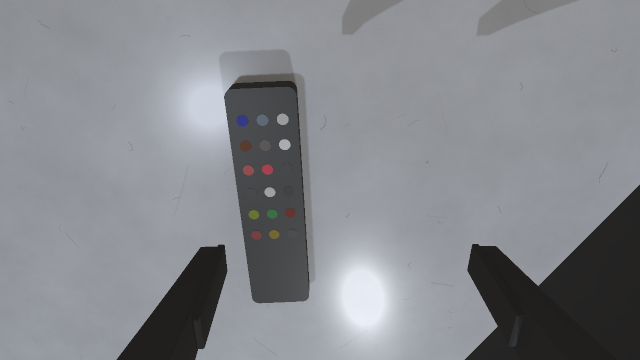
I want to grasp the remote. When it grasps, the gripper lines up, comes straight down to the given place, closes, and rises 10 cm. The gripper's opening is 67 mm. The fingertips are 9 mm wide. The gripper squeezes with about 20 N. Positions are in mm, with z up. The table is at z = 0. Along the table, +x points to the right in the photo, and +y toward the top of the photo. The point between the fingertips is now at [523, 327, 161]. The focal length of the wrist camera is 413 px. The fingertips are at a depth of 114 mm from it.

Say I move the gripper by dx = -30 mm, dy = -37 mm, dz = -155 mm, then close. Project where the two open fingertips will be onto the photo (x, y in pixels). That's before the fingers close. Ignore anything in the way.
[230, 164] and [333, 164]

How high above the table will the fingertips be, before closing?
6 mm

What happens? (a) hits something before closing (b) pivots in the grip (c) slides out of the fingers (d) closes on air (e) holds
e

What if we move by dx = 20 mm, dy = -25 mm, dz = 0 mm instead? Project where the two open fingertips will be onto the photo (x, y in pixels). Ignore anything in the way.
[300, 324] and [521, 323]
